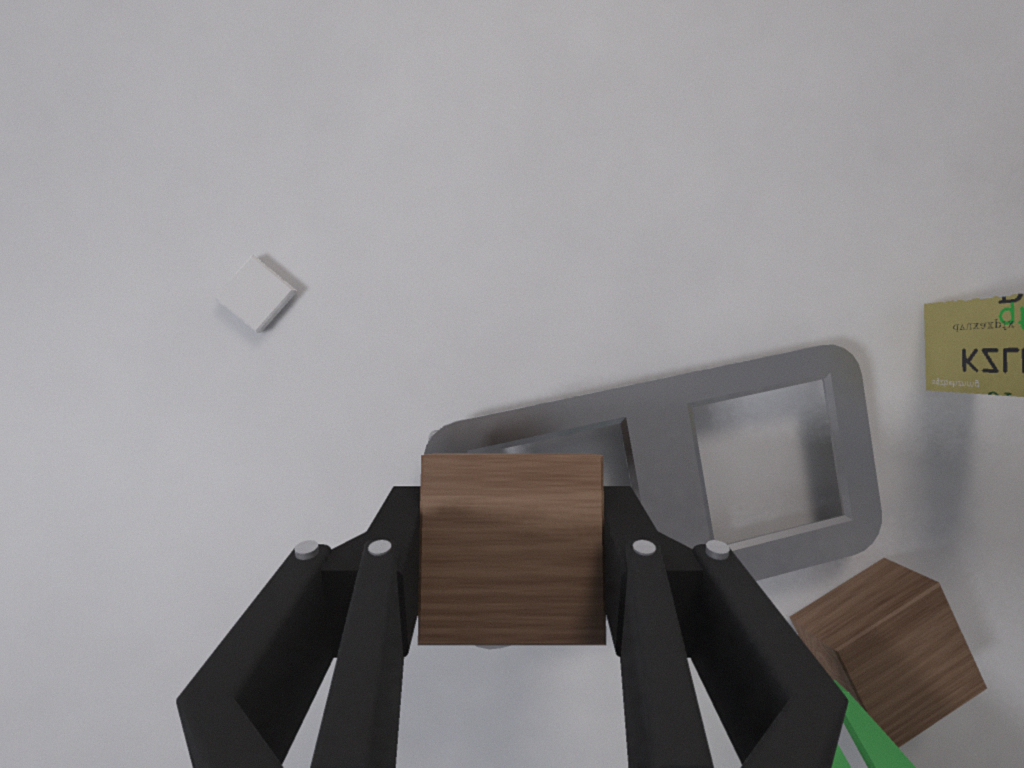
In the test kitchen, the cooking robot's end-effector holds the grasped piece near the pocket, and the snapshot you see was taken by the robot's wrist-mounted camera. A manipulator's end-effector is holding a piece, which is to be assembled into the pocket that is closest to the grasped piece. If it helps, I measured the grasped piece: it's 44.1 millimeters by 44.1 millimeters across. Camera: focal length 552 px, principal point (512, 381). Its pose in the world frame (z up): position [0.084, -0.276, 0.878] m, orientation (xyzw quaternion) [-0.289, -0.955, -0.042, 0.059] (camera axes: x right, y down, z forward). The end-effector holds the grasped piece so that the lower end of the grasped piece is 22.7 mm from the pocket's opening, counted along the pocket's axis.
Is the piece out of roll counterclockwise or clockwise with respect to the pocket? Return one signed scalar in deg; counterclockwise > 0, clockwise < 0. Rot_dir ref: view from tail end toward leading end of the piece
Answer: -12
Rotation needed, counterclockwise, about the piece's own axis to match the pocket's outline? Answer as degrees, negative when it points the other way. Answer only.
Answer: +12
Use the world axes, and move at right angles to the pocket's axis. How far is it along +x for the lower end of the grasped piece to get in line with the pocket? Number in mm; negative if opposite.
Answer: -16
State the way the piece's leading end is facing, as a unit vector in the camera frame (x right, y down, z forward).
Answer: [0.00, 0.11, 0.99]
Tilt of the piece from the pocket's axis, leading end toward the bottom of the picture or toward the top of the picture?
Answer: Down
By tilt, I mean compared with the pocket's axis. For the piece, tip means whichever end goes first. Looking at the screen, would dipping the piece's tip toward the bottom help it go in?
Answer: No
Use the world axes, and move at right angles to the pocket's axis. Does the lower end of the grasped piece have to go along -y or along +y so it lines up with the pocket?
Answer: +y
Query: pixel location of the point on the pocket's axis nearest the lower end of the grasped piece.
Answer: (581, 535)
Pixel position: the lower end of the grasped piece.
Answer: (512, 532)
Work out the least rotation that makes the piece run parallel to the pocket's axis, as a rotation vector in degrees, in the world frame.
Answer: [-12, -1, 0]
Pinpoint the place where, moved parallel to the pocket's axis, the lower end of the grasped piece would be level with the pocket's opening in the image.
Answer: (502, 510)
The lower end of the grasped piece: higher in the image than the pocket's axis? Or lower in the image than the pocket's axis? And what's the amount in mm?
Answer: Higher, 2 mm
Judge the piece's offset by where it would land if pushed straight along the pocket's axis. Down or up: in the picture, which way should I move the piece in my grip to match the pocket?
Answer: down
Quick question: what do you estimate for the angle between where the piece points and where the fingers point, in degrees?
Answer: 25°
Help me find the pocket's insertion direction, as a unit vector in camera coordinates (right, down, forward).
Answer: [-0.14, -0.05, 0.99]
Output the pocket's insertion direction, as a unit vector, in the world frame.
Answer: [0.00, 0.00, -1.00]
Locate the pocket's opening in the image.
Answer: (563, 512)
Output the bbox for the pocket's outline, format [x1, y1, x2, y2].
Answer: [474, 423, 646, 602]
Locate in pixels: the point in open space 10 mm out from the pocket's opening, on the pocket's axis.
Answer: (570, 521)
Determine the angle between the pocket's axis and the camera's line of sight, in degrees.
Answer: 21°
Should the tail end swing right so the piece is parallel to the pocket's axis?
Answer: Yes
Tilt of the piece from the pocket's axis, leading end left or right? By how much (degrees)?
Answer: Right, 8°
